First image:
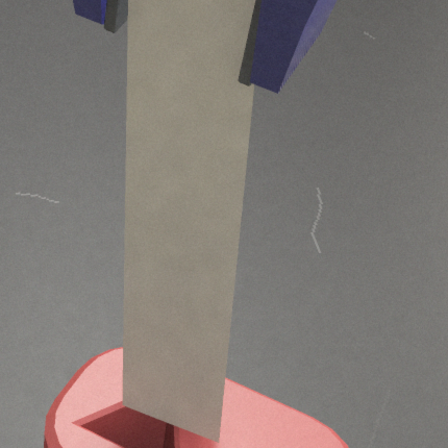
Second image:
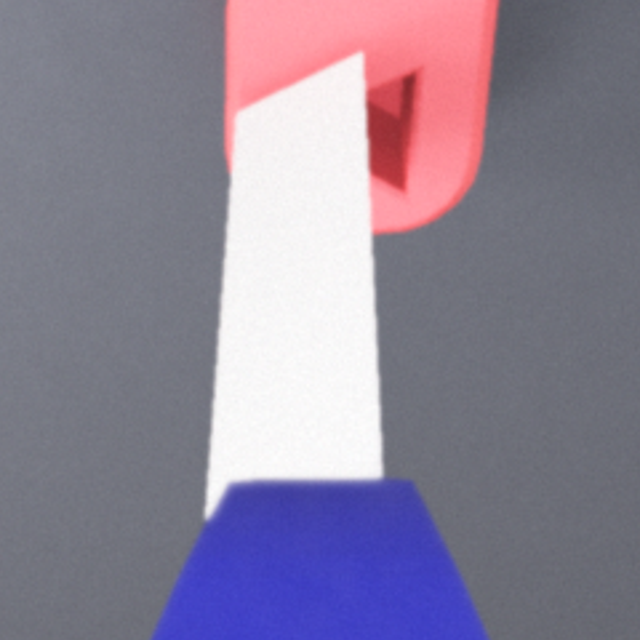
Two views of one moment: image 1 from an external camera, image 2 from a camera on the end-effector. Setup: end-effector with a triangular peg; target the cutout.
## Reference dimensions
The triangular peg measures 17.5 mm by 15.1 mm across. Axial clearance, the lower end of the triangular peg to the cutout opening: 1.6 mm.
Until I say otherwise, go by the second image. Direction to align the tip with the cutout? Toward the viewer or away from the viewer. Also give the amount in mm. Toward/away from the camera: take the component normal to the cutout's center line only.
Away, 4.4 mm

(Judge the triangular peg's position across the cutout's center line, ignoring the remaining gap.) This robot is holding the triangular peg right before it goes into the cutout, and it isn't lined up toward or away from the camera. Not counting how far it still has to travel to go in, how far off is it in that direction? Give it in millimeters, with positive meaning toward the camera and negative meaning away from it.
+4.4 mm

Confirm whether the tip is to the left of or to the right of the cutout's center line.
Left

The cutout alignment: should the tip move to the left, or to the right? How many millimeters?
Right, 6.1 mm

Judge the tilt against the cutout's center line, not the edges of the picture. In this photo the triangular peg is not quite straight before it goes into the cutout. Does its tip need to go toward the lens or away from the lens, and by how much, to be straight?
Away from the lens, 3°

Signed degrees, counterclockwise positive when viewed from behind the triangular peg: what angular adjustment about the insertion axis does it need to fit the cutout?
-2
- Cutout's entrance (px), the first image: [142, 424]
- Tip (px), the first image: [182, 402]
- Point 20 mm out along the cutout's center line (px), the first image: [152, 344]
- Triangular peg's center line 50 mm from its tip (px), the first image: [198, 167]
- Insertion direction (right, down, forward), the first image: [-0.05, 0.69, 0.72]
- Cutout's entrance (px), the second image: [369, 135]
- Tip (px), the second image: [319, 113]
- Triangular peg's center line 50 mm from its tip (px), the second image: [320, 404]
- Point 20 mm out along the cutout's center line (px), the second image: [374, 227]
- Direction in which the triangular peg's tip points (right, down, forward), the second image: [0.00, -0.55, 0.83]
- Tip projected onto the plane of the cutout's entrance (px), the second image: [319, 106]
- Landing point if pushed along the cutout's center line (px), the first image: [181, 408]
